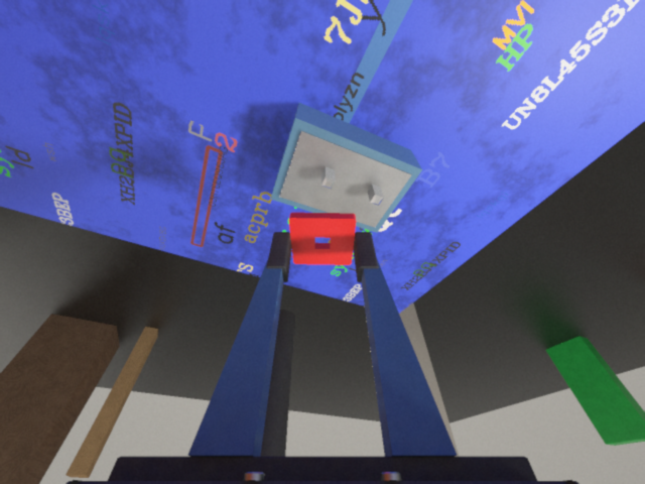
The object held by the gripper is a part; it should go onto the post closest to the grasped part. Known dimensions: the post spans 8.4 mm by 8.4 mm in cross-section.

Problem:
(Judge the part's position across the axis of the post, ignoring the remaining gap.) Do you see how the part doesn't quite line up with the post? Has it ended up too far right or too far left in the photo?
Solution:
It's ended up too far left.

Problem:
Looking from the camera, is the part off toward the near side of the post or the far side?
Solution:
Near side

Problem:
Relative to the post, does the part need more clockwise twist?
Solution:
Yes.
